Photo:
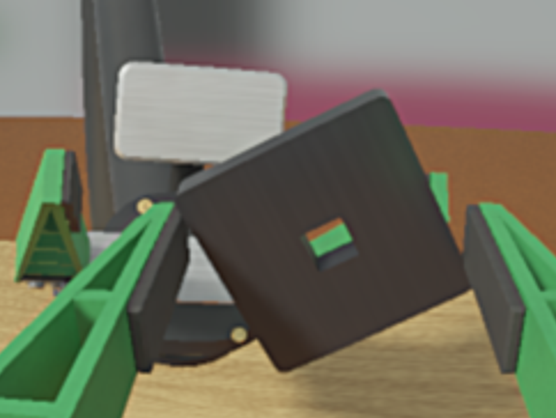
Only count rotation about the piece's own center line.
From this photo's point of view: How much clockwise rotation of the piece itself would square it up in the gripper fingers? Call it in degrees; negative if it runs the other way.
+26
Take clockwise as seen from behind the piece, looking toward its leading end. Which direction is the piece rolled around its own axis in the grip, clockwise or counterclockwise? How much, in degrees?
counterclockwise, 26°
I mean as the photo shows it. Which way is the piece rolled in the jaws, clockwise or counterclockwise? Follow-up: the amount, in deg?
counterclockwise, 26°
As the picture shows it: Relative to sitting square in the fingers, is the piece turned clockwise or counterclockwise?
counterclockwise
